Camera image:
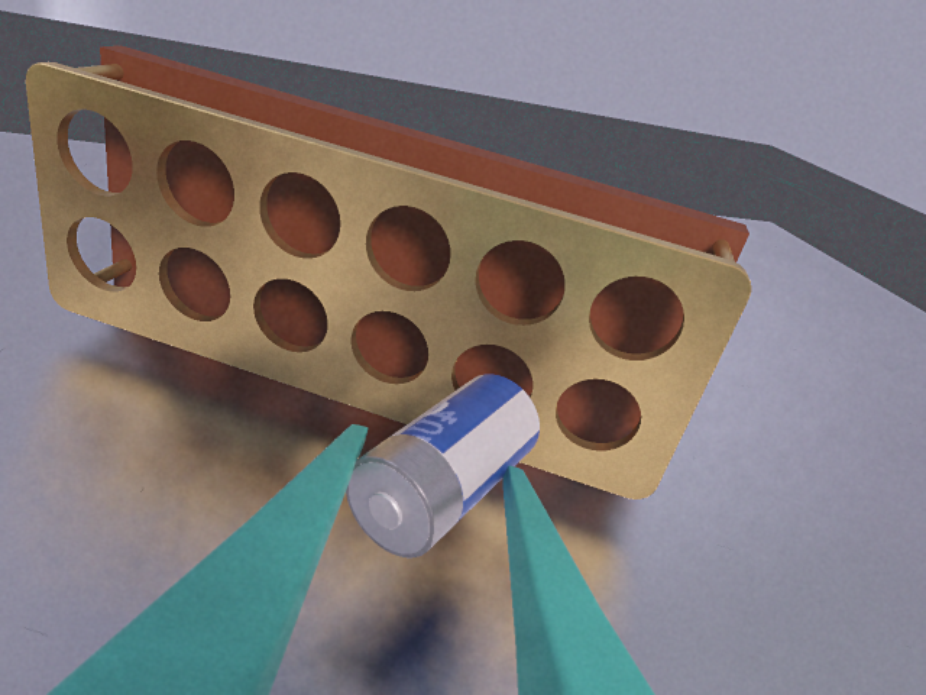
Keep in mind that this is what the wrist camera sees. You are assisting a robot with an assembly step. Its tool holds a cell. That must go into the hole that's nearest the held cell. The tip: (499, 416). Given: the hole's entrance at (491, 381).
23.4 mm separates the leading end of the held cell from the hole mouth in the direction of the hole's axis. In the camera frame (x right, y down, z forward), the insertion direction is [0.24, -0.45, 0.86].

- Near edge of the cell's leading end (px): (512, 380)
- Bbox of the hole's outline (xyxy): [451, 344, 532, 416]
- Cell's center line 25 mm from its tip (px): (449, 457)
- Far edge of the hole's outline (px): (479, 413)
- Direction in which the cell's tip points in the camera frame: [0.54, -0.34, 0.77]
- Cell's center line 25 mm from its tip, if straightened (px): (480, 469)
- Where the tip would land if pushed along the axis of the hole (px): (513, 376)
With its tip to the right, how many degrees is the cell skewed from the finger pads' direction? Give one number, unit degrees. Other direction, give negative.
29
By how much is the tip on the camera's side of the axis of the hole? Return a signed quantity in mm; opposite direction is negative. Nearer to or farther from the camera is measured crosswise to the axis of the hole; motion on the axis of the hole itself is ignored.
4.8
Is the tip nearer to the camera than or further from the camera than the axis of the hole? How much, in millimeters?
Nearer, 4.8 mm
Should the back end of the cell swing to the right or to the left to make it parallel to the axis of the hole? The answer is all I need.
Right
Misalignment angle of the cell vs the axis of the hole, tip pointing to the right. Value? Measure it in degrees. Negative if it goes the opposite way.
19
